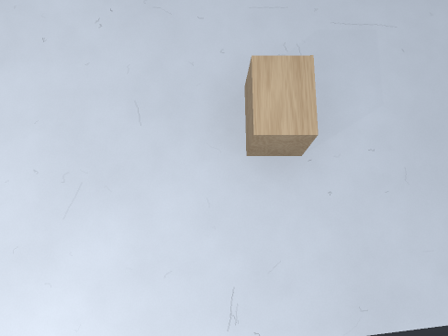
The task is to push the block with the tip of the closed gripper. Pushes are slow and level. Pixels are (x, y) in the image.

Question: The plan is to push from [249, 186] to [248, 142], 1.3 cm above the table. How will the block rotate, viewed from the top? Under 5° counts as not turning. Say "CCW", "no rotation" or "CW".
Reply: CW
